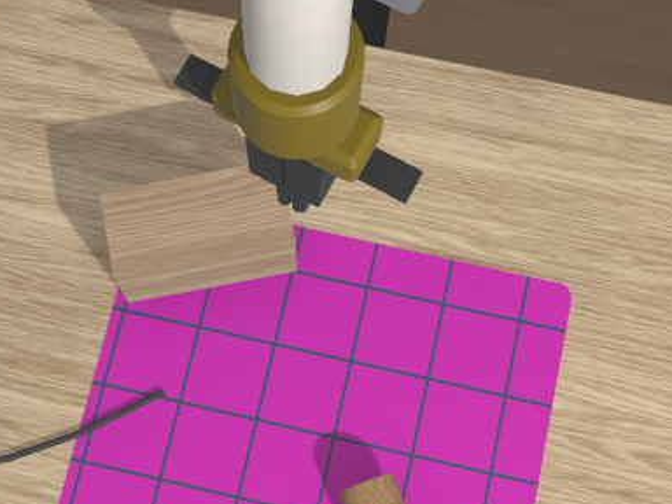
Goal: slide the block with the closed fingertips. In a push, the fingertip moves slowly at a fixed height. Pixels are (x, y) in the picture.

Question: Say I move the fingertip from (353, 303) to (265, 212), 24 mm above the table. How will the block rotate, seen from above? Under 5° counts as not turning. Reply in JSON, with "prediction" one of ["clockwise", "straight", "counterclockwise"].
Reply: {"prediction": "counterclockwise"}
